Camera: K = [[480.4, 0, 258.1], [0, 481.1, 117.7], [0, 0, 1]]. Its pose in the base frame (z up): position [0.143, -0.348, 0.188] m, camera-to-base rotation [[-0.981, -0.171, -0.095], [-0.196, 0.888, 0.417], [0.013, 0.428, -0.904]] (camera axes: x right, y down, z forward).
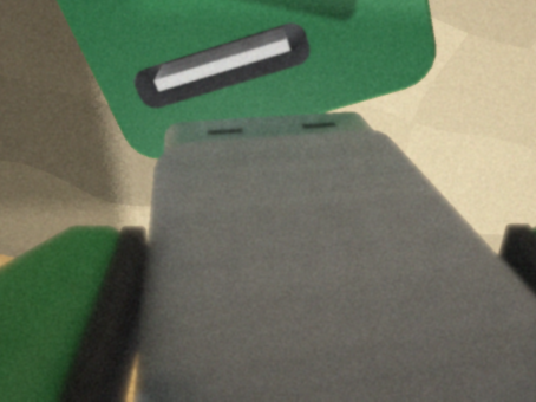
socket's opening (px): [221, 67]
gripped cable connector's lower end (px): [267, 136]
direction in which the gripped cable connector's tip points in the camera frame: [-0.15, -0.40, 0.90]
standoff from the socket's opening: 14.0 mm
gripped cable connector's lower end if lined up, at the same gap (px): [215, 99]
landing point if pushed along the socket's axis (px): [264, 100]
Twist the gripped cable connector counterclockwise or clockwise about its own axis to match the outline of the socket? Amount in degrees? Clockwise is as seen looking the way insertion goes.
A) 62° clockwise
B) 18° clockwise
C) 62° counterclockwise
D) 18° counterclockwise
D
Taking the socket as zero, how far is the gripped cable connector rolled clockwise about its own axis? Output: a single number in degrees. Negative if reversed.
18
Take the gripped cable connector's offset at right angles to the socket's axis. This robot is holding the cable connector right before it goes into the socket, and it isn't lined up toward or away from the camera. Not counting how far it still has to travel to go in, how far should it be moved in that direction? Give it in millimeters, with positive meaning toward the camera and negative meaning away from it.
+5.9 mm
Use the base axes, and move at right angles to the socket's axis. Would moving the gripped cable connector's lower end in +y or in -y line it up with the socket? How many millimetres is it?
4.7 mm -y
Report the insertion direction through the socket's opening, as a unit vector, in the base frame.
[0.00, 0.00, -1.00]
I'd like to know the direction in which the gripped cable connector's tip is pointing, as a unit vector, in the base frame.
[0.13, 0.05, -0.99]
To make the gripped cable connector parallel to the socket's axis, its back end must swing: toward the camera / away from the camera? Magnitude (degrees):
2° away
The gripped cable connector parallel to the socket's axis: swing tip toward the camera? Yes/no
yes
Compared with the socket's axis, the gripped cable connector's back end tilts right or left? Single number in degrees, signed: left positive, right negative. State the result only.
-8
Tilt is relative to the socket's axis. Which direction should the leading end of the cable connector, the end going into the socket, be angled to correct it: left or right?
right
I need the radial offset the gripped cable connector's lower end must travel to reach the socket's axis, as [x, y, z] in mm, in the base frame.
[8.7, -4.7, 0.0]
